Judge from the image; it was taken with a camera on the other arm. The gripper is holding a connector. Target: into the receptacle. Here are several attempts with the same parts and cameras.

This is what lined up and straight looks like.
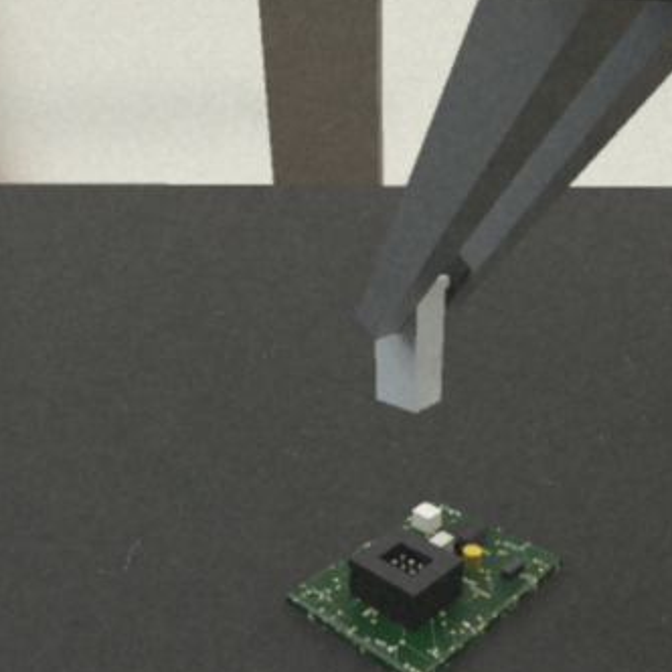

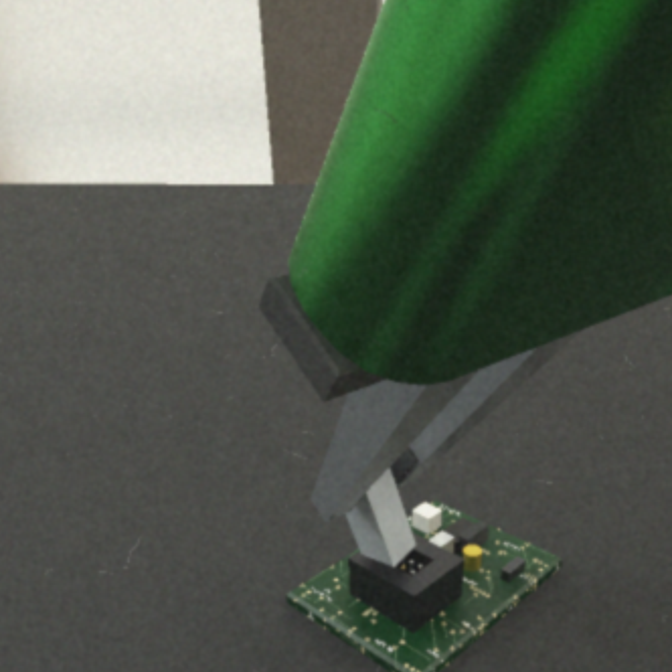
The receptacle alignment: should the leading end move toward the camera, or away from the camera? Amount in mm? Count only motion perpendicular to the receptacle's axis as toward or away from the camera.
Away, 0.5 mm

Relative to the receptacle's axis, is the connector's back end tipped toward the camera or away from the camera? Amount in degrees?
Toward, 4 deg

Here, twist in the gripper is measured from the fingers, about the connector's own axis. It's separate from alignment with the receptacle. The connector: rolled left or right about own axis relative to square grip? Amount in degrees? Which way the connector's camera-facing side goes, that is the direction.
Right, 5 deg

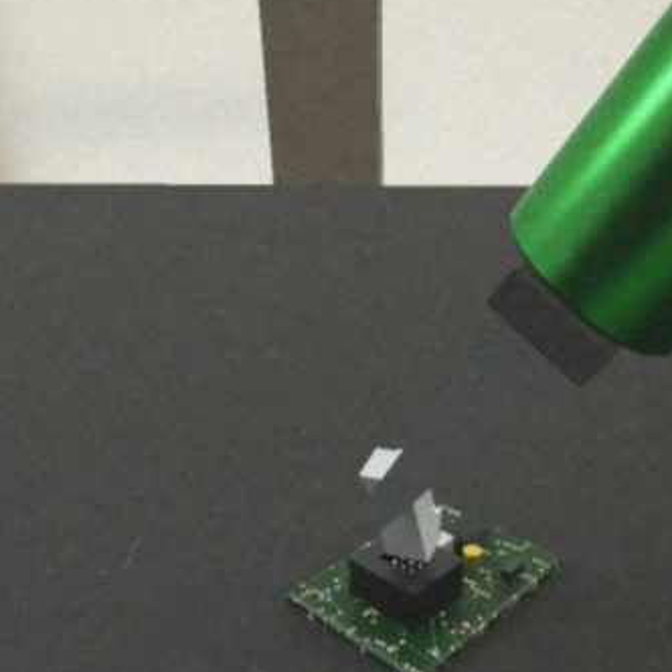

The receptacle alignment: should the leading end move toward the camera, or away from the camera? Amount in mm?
Away, 0.6 mm

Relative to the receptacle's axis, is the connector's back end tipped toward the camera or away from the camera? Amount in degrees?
Toward, 13 deg

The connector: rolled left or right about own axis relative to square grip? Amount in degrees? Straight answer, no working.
Left, 1 deg
